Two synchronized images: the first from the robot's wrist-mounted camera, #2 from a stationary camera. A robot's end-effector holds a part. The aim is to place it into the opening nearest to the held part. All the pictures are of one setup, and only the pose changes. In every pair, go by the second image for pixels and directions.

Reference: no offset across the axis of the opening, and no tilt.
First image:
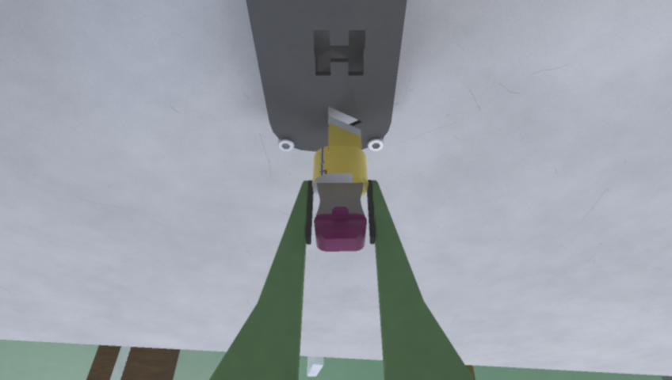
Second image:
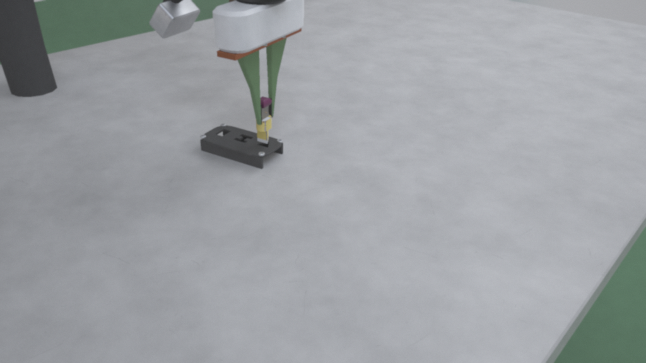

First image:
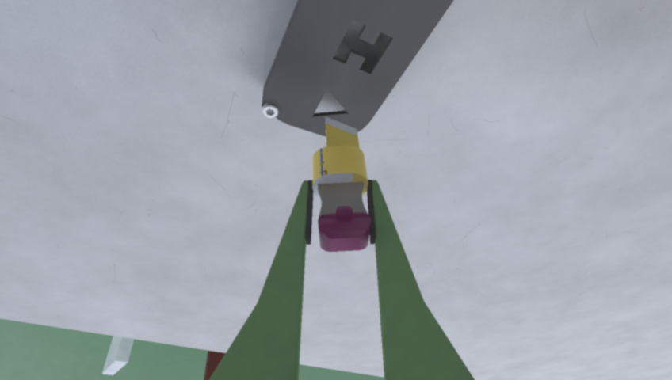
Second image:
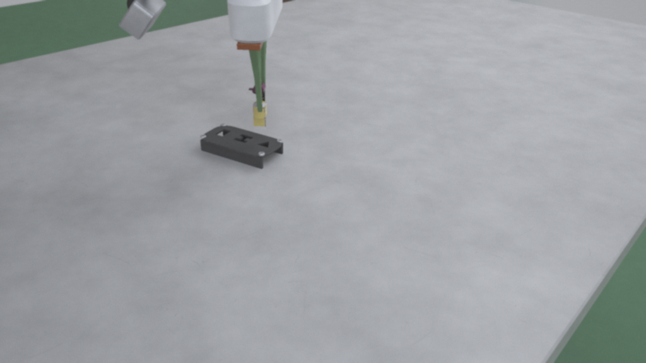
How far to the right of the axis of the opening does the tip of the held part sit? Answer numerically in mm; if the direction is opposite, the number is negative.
-3.8
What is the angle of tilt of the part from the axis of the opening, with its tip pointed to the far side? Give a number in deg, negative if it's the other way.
0.0
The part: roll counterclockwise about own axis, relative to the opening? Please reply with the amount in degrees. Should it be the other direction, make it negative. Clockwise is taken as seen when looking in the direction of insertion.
26.2
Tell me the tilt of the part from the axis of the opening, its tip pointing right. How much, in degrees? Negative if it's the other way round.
0.0
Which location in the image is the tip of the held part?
(260, 128)

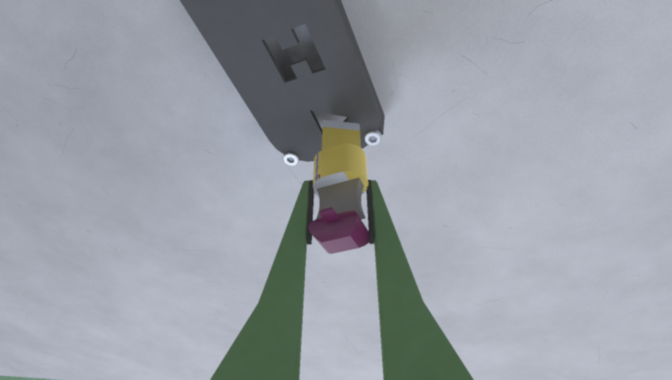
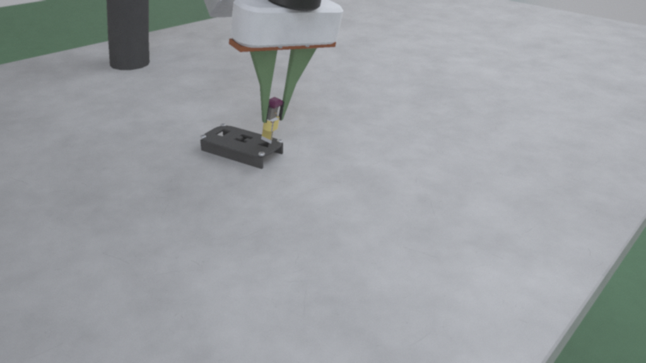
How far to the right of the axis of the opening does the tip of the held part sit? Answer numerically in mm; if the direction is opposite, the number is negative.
4.1
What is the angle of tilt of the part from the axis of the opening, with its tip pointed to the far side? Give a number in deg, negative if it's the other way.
1.7
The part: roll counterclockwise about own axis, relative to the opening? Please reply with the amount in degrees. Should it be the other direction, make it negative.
-0.8
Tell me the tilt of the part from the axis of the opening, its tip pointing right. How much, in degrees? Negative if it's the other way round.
-9.8
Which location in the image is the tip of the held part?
(268, 140)

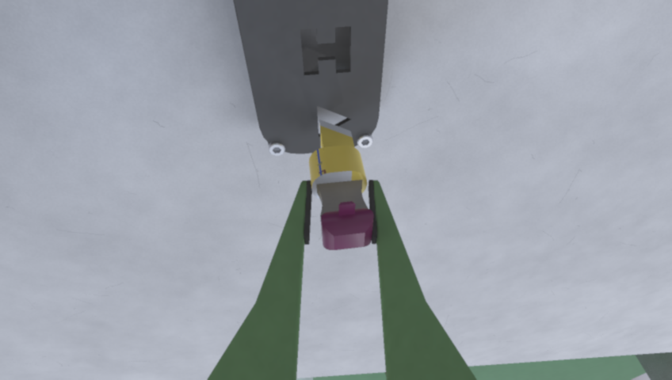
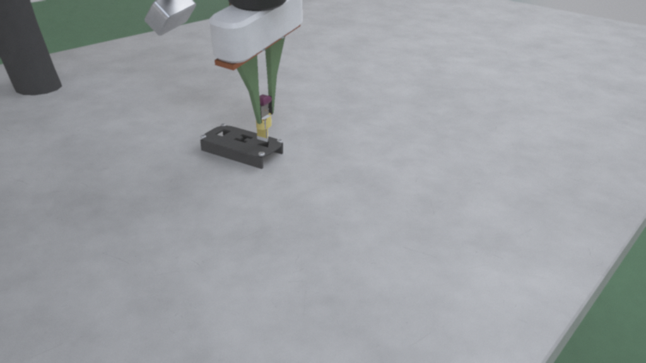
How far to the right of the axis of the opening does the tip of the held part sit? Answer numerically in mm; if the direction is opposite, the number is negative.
-0.1
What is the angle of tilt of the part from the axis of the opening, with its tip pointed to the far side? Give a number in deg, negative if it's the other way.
-0.1
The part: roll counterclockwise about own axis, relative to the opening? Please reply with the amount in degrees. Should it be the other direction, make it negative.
0.0
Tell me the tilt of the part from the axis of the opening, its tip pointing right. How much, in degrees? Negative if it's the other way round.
0.0
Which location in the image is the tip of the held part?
(264, 139)
